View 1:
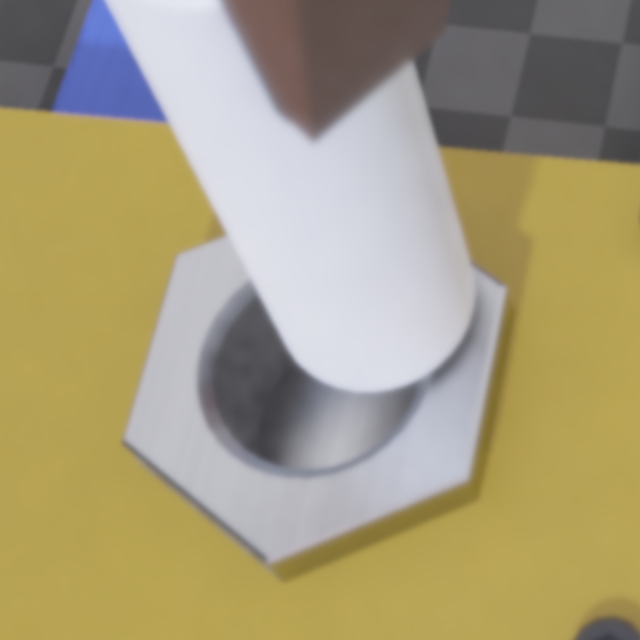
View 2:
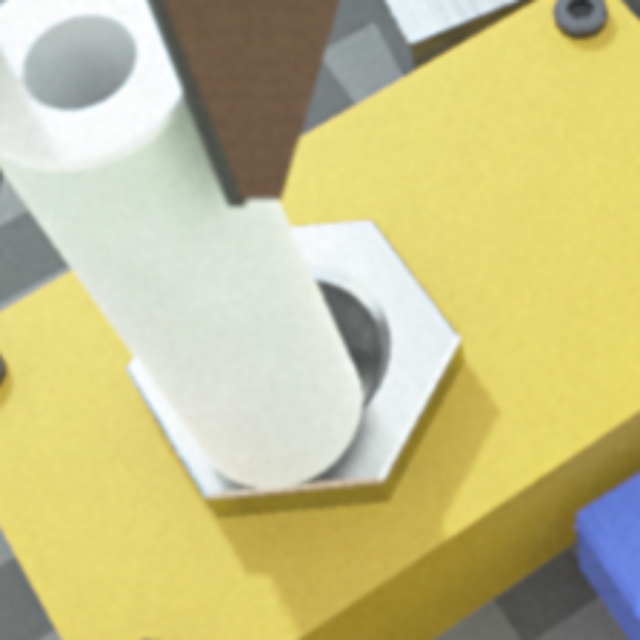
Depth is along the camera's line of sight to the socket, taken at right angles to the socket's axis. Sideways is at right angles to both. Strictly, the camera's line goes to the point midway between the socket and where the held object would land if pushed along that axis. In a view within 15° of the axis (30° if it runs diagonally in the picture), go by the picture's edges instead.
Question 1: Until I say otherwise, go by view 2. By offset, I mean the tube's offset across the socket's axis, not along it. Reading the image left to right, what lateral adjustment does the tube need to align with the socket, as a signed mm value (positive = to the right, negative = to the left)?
+3.7 mm

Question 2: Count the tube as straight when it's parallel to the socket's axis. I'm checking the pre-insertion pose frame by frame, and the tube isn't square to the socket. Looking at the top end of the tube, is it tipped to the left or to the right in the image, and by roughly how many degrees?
To the left, about 3°

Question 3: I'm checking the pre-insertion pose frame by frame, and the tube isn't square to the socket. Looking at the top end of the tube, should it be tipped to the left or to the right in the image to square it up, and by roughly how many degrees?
To the right, about 3°

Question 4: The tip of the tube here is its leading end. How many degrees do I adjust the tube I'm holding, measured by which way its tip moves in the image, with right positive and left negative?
-3°

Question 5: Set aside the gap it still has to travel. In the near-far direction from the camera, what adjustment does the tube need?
Move it farther from the camera.

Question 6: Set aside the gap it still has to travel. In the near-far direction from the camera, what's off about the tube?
It's too near the camera.
